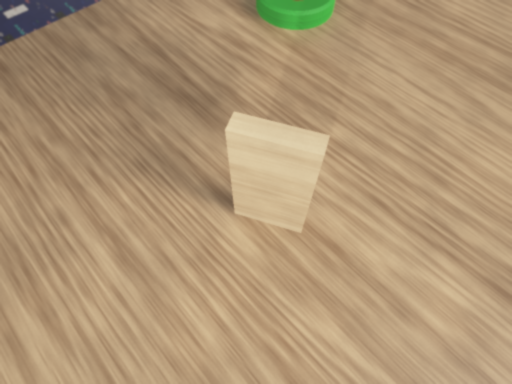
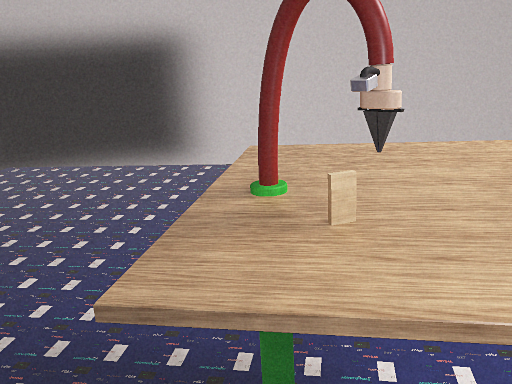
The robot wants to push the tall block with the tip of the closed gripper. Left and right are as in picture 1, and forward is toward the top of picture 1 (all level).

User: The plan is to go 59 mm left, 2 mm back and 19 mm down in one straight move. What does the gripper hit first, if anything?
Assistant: Nothing
